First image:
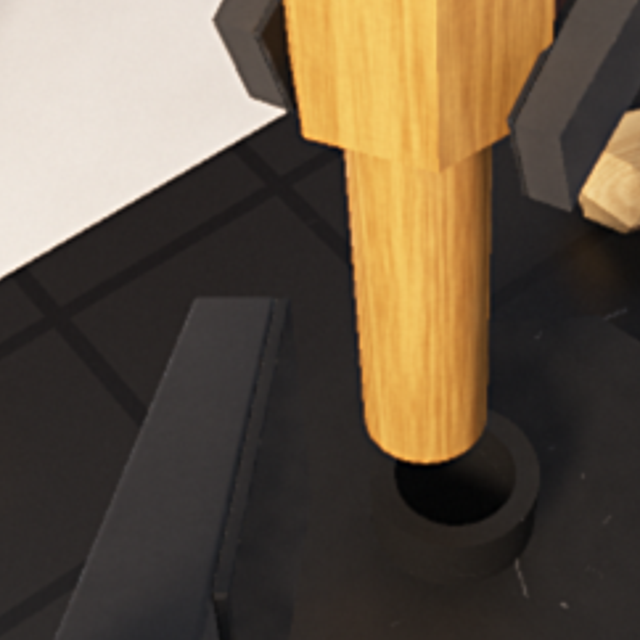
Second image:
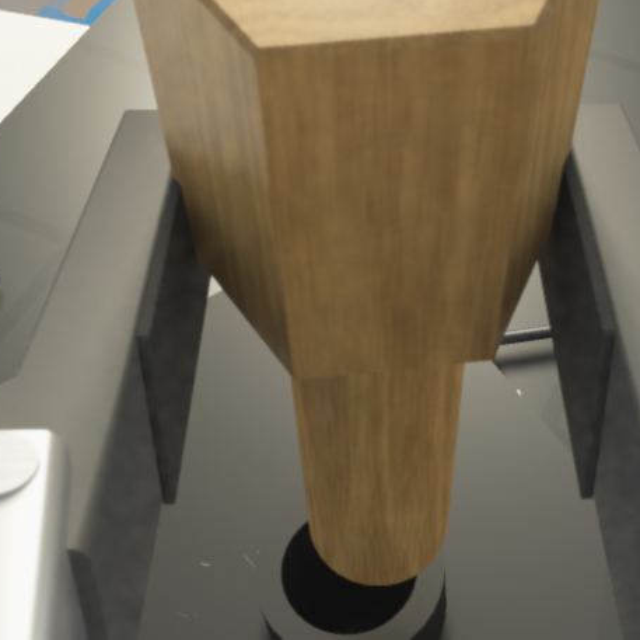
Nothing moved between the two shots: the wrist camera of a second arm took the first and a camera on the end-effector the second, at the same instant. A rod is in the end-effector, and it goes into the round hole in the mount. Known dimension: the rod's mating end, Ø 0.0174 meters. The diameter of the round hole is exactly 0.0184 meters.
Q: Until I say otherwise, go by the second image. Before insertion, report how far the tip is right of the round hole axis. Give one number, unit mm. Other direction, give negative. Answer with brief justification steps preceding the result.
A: Tip at (378, 518), round hole at (349, 568)
Gap along the axis ≈ 13.5 mm
Pushed straight in, it lands at (385, 563)
Its miss has a component of 36.2 px right
Scale that way ≈ 7.49 px/mm
Offset = 36.2 / 7.49 = 4.8 mm
Final answer: 4.8

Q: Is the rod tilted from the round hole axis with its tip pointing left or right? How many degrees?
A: Left, 3 degrees

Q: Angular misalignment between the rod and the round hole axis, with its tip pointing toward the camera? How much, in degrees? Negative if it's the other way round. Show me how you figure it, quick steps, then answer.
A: Tip at (378, 518)
50 mm back along its center line: (376, 303)
If it were straight, that would be at (344, 277)
The difference has a component of 30.3 px toward the camera
At about 8.63 px/mm, that's 30.3 / 8.63 = 3.5 mm
Its tail end leans asin(3.5 / 50) = 4° that way, so its tip points away from the camera
Final answer: -4

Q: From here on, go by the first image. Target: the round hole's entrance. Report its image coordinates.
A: (455, 473)

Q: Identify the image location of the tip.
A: (426, 413)

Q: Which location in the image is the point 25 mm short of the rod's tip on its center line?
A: (422, 295)

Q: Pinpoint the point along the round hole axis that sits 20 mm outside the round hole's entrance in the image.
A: (458, 398)

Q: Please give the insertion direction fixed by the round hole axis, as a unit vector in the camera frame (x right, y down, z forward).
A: [-0.06, 0.51, 0.86]

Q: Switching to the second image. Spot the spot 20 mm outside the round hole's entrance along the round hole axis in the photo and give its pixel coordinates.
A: (335, 498)

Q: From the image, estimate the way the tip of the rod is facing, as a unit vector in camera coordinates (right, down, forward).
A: [0.00, 0.56, 0.83]

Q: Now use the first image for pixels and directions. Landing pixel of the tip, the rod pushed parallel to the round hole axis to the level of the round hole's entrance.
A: (425, 463)

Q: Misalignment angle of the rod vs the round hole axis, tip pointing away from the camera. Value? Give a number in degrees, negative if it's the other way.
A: -5

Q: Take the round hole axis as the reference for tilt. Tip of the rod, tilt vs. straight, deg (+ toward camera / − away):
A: 5°
